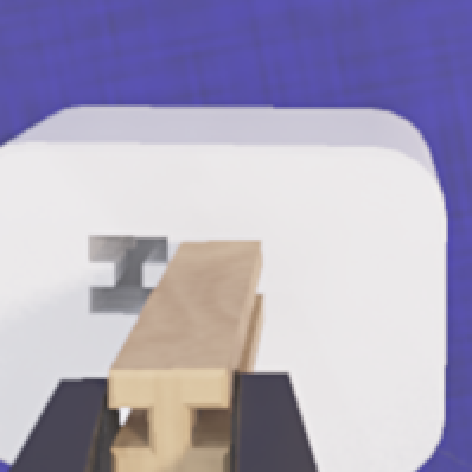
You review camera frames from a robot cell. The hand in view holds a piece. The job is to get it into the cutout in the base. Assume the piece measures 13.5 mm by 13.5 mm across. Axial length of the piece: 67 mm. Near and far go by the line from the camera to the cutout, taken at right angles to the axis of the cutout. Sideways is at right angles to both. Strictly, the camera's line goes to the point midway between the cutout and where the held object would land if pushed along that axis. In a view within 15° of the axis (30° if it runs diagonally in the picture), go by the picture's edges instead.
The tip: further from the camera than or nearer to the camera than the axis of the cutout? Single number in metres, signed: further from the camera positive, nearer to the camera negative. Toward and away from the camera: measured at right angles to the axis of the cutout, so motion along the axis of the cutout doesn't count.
-0.010
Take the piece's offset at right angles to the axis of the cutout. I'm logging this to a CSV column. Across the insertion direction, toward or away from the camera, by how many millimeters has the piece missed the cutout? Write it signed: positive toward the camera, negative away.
10
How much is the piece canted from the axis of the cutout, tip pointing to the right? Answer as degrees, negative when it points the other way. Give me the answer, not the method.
0
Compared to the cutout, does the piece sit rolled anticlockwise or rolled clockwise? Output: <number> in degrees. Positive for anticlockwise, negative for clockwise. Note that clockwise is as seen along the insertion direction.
2
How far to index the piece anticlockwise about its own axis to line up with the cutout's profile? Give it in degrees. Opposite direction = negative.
-2
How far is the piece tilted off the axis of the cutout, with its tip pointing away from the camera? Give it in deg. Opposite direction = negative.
2
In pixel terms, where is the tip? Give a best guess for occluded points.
(223, 278)
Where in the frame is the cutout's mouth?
(128, 275)
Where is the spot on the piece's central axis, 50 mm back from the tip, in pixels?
(186, 380)
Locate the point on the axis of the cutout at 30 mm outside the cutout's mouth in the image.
(90, 332)
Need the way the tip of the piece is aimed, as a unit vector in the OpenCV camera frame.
[0.07, -0.05, 1.00]
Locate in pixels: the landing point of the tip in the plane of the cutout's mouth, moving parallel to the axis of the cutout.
(227, 267)
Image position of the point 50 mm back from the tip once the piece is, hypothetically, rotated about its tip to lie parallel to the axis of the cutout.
(178, 393)
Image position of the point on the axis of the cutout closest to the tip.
(121, 286)
